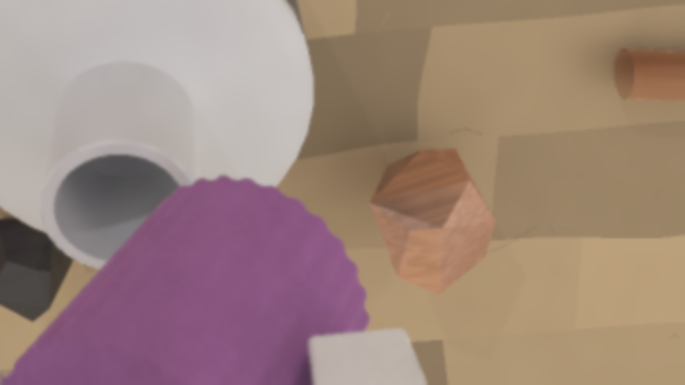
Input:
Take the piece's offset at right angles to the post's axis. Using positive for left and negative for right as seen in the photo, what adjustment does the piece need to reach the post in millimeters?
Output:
+16.0 mm
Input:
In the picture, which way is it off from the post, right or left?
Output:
right
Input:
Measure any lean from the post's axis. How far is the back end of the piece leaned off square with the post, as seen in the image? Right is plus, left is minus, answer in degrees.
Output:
-26.7°
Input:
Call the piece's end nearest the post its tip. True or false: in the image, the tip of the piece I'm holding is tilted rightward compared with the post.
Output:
True
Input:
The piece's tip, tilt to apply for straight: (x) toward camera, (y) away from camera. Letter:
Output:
x
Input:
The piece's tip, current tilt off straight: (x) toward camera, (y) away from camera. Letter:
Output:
y
